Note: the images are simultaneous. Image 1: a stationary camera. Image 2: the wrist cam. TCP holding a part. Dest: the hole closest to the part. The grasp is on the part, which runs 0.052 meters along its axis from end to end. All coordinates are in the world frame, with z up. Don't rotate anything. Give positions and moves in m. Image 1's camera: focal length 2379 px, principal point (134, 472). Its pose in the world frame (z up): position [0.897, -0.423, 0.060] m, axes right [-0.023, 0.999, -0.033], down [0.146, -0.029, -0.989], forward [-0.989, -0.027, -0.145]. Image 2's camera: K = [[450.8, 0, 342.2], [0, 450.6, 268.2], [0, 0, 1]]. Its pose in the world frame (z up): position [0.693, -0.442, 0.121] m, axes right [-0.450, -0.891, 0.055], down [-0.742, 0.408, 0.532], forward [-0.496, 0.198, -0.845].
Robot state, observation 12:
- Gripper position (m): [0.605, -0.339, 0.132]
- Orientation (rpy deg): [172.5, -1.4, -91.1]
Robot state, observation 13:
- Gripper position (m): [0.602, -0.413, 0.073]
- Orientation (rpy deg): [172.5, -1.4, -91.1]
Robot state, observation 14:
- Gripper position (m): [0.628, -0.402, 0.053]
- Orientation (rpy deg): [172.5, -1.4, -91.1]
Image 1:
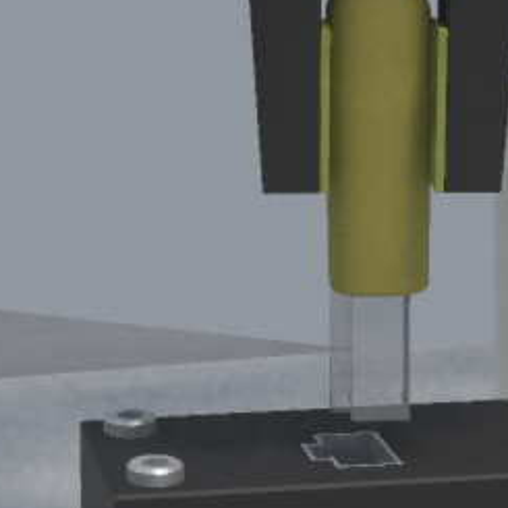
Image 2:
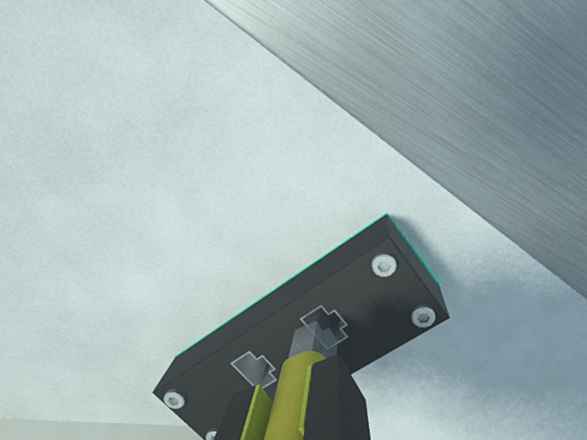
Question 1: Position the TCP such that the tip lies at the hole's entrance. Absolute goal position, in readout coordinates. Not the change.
[0.627, -0.405, 0.048]
